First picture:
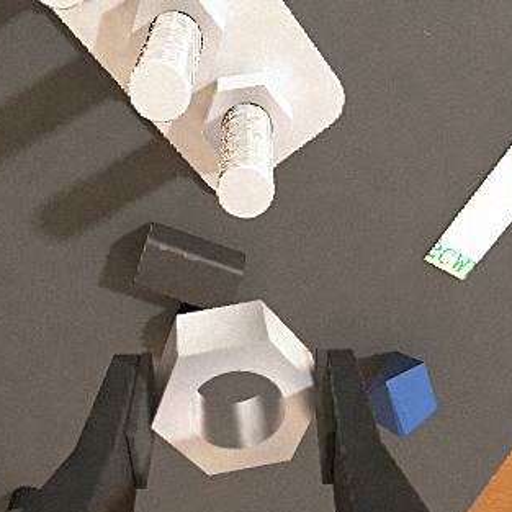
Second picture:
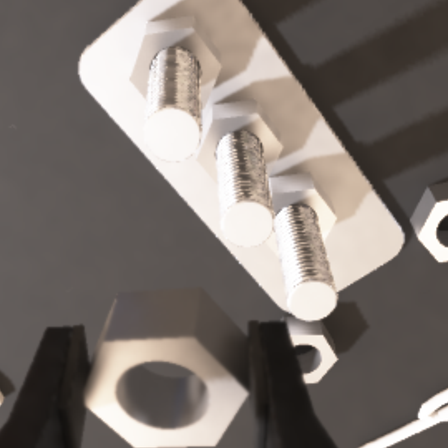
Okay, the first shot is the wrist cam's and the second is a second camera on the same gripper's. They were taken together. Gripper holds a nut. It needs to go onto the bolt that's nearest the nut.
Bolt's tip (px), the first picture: (245, 193)
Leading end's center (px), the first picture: (231, 367)
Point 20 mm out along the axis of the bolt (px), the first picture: (244, 226)
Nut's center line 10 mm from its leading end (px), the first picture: (235, 399)
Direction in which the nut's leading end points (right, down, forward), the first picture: [-0.11, -0.58, 0.81]
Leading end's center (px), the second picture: (172, 344)
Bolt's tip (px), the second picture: (172, 135)
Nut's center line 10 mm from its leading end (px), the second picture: (165, 382)
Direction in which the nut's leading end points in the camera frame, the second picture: [0.09, -0.67, 0.74]
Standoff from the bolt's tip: 85 mm
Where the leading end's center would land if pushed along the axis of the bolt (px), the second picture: (177, 152)
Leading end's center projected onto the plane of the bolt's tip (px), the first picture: (239, 177)

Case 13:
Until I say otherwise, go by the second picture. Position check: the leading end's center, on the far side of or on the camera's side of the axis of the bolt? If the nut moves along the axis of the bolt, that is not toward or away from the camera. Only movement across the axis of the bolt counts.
Far side

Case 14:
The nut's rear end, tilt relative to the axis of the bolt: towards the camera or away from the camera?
Away

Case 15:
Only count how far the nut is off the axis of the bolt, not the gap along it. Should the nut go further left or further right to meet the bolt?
left

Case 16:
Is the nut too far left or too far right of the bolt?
right

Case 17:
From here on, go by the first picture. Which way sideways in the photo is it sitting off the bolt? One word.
left
